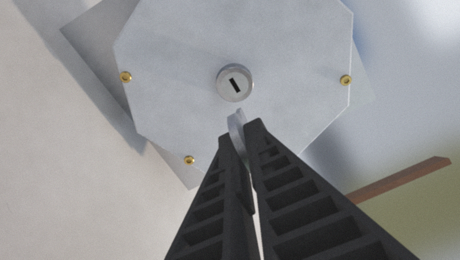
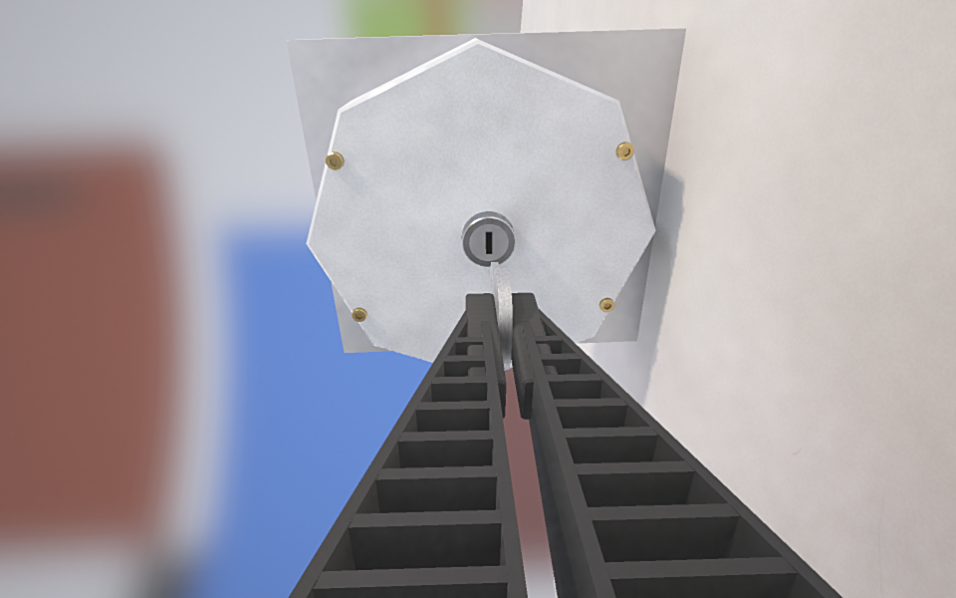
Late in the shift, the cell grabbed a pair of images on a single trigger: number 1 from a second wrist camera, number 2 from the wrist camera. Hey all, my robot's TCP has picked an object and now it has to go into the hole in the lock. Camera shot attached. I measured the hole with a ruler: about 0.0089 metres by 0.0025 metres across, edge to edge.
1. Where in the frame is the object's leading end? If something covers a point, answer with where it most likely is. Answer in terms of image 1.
(240, 110)
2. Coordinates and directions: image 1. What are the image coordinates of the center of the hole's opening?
(234, 85)
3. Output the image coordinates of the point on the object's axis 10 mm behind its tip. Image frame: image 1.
(241, 120)
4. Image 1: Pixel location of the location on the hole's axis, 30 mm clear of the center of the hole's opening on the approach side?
(238, 109)
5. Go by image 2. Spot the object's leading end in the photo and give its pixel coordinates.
(493, 270)
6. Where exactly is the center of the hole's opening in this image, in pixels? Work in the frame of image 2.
(488, 243)
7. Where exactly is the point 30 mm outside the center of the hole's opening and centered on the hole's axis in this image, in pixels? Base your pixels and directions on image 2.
(494, 278)
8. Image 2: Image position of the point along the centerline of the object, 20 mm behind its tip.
(498, 299)
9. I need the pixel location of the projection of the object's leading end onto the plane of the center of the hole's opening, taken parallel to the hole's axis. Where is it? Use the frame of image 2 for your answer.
(488, 238)
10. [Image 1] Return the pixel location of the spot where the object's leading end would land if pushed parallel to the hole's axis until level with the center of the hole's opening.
(236, 88)
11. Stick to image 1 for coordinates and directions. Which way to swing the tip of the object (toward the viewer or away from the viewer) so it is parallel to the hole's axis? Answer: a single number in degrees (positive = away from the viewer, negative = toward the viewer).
1
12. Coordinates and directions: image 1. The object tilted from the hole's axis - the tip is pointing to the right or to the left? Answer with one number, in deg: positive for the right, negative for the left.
0
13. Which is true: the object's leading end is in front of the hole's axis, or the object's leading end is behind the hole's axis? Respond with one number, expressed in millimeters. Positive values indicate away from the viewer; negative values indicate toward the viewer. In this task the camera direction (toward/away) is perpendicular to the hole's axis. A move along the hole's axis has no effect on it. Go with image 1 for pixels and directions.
1.6
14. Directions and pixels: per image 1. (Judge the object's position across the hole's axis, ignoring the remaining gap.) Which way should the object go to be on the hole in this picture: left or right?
left
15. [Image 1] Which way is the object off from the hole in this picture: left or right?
right
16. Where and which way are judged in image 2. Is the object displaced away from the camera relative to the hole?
No
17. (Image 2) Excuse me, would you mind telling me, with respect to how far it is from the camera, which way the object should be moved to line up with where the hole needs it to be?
Farther from the camera
